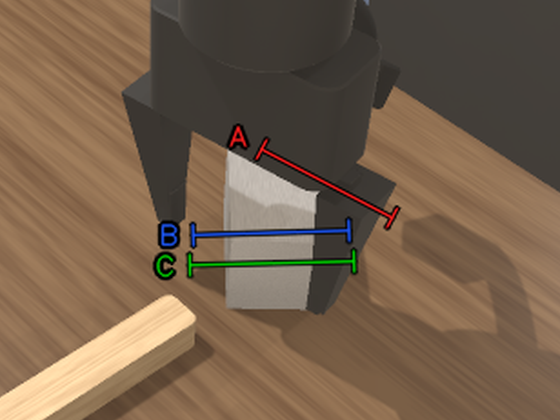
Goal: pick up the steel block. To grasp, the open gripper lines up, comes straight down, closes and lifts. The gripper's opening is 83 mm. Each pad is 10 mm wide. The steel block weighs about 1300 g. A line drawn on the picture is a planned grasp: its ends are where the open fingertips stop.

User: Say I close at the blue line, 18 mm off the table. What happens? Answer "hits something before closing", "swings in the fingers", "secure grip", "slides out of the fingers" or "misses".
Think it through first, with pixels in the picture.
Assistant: Open fingertips: [193, 235] and [348, 230]
Way in: clear.
The fingers overlap it by 32 mm from their tips.
Width at the pads: 46 mm
Once gripped, the pads press on it head-on.
Weight: about 1300 g
Center of mass: [271, 224], 2 mm horizontally from the middle of where it's gripped
The pads can hold that.
Answer: secure grip
